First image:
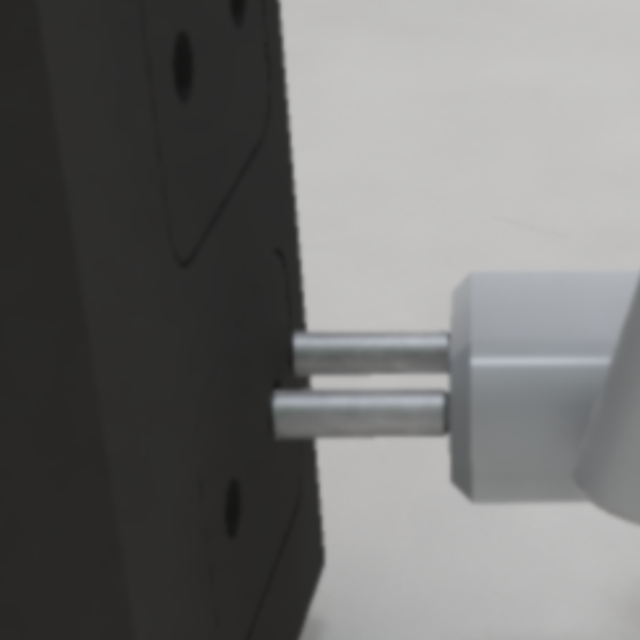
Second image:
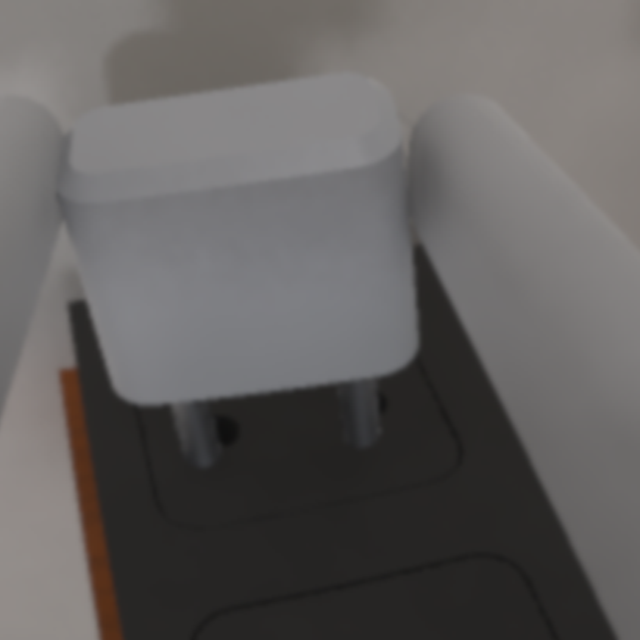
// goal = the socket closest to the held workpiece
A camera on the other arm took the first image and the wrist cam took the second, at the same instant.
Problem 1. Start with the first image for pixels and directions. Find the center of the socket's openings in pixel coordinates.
(255, 456)
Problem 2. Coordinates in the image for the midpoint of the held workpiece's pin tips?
(281, 382)
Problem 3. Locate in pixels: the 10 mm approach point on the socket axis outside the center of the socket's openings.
(358, 460)
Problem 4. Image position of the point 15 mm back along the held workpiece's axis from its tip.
(439, 381)
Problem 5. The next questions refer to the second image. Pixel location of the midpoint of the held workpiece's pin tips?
(282, 447)
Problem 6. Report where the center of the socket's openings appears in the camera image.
(292, 418)
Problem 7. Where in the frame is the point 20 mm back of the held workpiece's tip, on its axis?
(260, 328)
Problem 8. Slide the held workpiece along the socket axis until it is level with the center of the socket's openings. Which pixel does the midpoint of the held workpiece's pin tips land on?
(282, 460)
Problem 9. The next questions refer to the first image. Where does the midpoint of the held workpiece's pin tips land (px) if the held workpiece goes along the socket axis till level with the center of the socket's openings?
(256, 381)
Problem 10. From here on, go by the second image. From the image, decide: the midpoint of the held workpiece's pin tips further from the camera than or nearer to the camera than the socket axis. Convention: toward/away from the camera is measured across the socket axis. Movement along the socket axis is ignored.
nearer
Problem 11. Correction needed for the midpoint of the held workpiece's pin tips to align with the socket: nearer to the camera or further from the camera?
further
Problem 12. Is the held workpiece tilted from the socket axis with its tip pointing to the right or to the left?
right
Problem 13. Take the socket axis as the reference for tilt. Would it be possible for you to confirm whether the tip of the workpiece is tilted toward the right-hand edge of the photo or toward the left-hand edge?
It is tilted toward the right-hand edge.
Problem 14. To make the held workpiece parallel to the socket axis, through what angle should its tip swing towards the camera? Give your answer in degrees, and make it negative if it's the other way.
1
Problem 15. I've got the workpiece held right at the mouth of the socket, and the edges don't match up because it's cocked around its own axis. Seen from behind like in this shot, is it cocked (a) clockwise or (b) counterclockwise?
a
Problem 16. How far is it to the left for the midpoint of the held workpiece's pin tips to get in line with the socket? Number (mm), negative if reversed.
-1.1
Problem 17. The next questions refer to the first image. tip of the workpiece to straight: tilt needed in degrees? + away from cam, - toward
+6°
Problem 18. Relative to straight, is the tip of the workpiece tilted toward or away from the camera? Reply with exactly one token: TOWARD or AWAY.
TOWARD
